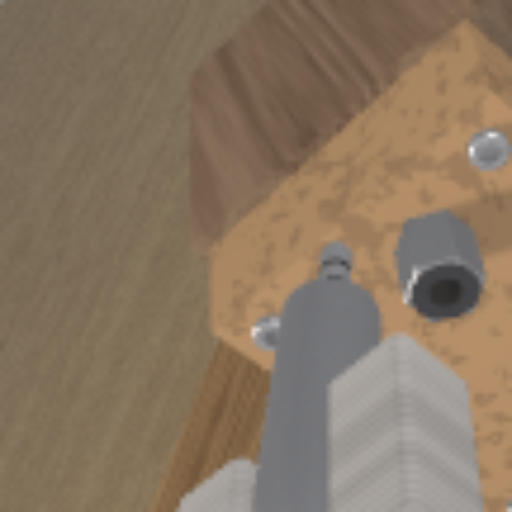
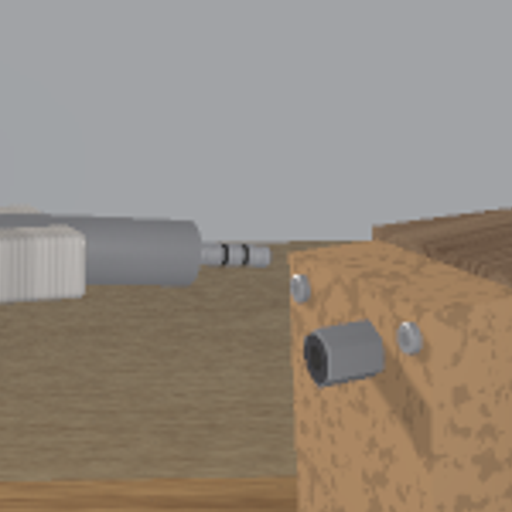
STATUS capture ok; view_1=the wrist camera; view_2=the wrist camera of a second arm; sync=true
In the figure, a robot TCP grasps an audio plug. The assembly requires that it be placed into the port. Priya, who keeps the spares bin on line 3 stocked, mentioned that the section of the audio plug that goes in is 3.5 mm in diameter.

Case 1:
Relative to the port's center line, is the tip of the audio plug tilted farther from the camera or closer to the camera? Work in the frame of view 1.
farther
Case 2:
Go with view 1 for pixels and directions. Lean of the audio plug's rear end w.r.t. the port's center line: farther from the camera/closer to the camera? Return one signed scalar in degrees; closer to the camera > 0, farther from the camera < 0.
9
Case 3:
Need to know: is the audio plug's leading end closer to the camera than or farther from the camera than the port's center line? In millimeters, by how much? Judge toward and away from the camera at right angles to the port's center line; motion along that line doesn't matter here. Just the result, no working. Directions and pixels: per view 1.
closer, 14 mm
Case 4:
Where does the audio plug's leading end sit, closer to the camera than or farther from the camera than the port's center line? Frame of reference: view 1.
closer
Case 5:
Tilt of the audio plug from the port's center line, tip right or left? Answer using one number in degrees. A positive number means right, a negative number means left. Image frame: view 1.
6
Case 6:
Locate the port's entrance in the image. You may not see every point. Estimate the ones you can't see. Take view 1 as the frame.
(445, 292)
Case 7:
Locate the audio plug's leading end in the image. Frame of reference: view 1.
(337, 254)
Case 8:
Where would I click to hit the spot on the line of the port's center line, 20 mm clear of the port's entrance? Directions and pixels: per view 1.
(471, 404)
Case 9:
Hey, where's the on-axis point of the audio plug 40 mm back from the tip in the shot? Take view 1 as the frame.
(316, 478)
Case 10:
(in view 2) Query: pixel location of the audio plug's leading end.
(268, 256)
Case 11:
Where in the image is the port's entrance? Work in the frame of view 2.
(316, 359)
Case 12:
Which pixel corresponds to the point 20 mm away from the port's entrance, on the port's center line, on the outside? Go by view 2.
(204, 380)
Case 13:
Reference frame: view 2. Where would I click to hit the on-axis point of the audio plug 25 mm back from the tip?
(121, 251)
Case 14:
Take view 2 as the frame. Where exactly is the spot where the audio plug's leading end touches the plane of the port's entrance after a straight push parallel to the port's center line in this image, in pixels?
(310, 250)
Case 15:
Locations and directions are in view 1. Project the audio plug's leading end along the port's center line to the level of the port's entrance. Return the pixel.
(331, 214)
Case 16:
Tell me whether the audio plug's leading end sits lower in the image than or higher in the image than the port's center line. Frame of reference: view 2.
higher
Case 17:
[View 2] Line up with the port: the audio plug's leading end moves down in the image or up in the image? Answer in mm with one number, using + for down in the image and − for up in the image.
18
